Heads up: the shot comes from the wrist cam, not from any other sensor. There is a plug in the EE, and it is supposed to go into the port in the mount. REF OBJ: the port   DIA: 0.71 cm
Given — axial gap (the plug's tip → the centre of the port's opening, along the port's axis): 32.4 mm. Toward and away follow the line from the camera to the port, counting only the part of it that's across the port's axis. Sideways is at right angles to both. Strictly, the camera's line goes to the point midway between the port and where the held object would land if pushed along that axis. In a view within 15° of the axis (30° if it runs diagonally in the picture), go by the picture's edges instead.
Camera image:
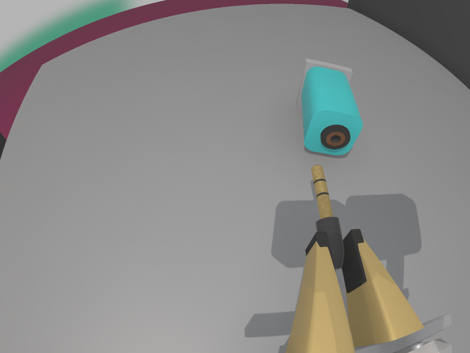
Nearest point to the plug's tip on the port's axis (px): [341, 180]
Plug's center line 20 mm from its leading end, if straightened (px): [317, 200]
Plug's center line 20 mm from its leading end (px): [323, 201]

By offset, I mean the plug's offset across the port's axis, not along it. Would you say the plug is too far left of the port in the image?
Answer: Yes
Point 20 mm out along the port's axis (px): [339, 163]
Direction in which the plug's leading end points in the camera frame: [0.00, -0.85, 0.52]
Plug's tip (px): [316, 167]

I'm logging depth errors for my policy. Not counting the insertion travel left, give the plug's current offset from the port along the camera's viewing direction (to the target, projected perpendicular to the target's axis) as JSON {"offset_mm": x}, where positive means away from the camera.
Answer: {"offset_mm": -14.4}

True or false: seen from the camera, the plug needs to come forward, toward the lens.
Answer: False

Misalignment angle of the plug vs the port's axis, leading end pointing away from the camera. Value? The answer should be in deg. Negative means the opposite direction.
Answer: -6

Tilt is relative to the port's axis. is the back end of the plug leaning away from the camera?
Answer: yes
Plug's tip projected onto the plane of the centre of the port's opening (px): [313, 125]

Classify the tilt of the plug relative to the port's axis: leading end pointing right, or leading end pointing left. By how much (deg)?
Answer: 8° left

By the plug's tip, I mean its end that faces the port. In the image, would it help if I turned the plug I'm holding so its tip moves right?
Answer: Yes
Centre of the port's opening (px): [335, 139]
